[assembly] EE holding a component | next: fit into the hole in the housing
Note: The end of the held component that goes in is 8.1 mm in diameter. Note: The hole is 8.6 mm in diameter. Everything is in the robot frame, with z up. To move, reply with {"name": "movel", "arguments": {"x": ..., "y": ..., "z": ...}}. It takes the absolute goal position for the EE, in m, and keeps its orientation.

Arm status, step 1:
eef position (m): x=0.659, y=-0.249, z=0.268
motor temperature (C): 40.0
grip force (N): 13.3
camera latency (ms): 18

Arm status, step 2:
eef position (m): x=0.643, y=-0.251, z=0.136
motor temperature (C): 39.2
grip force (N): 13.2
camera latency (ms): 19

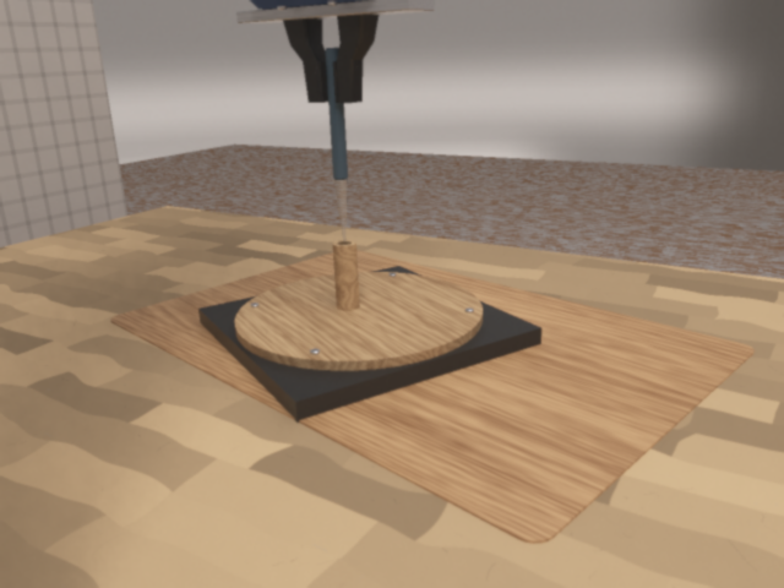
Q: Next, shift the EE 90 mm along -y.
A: {"name": "movel", "arguments": {"x": 0.643, "y": -0.341, "z": 0.136}}
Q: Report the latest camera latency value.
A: 19 ms
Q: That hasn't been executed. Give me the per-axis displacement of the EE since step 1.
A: x=-0.016, y=-0.002, z=-0.132
